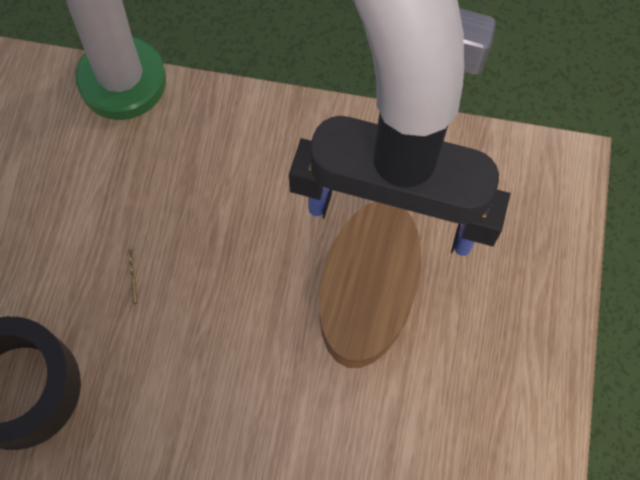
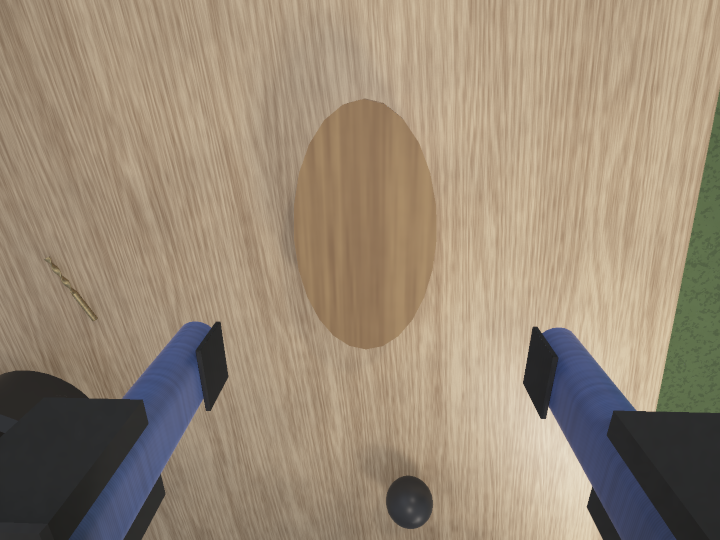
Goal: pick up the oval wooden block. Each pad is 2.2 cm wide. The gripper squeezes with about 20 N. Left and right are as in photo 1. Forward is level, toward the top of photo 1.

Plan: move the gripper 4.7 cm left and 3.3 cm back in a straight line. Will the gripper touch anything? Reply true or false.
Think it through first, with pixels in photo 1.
Path of the gripper's tip: [390, 223] to [330, 263]
Height above the table: 16.2 cm to 16.2 cm
Nothing is in the way.
Answer: false
